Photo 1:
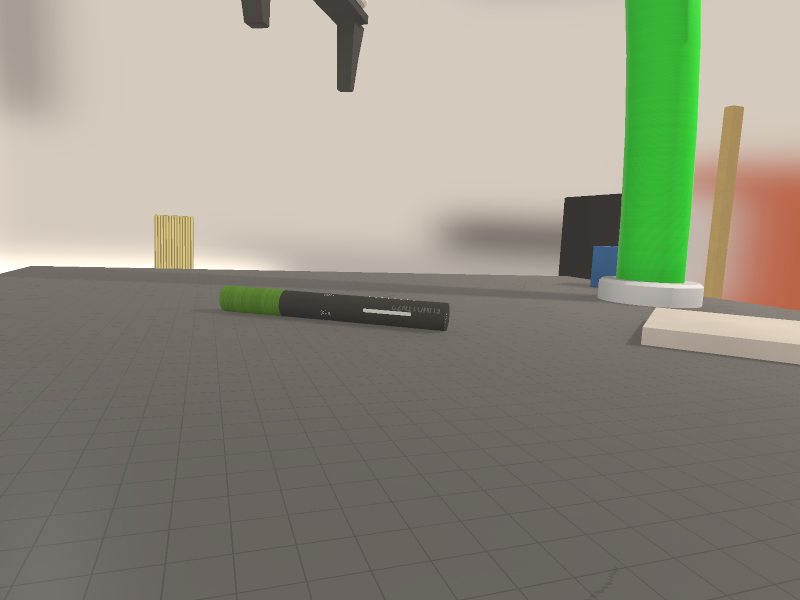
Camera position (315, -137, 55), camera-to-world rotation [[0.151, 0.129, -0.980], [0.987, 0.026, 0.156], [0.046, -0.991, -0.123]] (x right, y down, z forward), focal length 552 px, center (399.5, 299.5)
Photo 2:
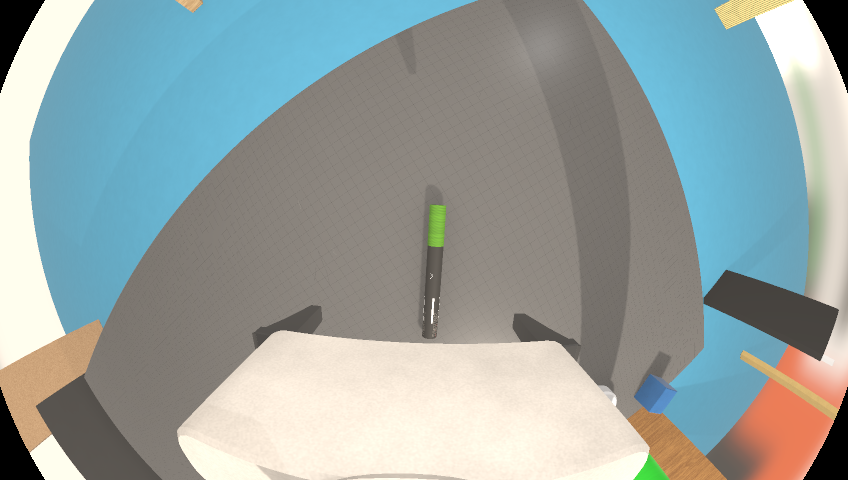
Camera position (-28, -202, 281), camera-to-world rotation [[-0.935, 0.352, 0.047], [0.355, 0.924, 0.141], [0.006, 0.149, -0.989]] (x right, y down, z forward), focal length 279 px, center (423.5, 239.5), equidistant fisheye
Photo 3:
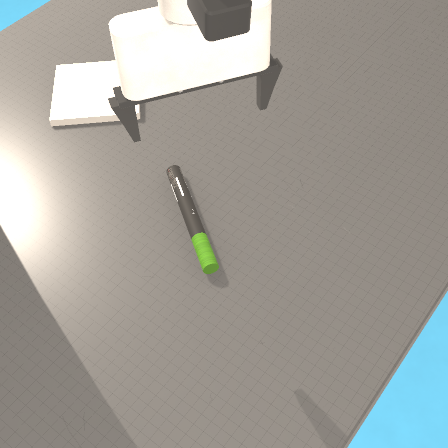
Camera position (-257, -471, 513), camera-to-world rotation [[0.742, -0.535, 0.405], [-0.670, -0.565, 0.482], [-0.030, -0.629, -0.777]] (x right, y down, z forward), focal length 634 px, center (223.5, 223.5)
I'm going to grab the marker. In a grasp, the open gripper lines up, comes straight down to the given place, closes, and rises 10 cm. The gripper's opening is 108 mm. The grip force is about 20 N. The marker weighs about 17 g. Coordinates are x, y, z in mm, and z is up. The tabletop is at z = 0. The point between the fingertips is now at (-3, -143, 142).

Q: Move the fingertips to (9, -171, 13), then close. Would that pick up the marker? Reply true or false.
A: false

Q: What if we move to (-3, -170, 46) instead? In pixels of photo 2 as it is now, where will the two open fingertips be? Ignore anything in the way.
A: (346, 241) and (470, 246)

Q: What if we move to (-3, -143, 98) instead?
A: (342, 288) and (494, 294)
